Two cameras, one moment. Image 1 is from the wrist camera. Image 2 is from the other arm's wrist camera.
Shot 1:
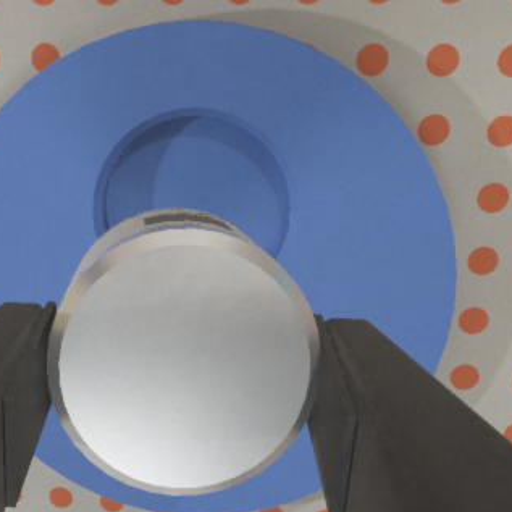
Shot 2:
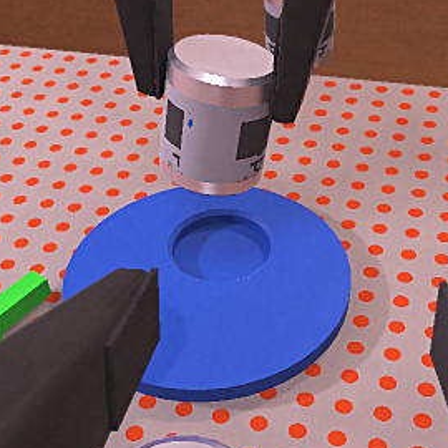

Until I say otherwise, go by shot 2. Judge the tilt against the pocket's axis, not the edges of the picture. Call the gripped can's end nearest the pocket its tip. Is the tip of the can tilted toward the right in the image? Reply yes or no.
no
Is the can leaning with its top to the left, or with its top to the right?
Top to the right
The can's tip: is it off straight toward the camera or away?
Toward, by 6°.
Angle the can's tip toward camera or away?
away
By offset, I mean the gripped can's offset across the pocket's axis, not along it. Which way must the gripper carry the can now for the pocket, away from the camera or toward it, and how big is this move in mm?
Away from the camera, 8.1 mm.
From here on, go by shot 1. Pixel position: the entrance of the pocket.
[193, 214]
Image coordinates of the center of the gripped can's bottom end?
[172, 312]
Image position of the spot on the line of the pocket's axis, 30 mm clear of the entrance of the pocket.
[179, 249]
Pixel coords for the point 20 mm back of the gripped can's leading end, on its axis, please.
[176, 333]
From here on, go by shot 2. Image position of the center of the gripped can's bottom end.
[209, 171]
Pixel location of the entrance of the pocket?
[221, 243]
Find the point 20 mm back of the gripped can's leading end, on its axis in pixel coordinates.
[216, 124]
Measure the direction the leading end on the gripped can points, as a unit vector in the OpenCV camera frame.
[-0.14, 0.72, 0.68]
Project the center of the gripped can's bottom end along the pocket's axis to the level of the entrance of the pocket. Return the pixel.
[217, 256]
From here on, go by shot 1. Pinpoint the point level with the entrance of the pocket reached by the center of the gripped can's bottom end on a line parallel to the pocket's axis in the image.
[195, 249]
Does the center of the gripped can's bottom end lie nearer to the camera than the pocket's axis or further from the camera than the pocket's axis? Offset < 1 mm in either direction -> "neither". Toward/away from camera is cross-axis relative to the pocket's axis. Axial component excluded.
Further
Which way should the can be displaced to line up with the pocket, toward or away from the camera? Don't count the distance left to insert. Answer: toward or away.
toward
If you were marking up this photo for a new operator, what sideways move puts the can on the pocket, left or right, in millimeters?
Left, 3.3 mm
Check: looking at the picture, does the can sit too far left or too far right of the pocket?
Too far right
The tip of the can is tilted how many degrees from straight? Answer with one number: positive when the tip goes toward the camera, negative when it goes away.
-11°
